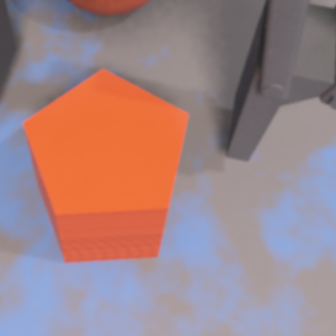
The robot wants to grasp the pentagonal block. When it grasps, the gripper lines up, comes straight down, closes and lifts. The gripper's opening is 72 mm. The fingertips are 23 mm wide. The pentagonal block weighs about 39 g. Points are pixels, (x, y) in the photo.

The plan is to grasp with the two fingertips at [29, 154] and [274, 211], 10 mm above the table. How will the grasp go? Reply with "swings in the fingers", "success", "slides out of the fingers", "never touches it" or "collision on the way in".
success
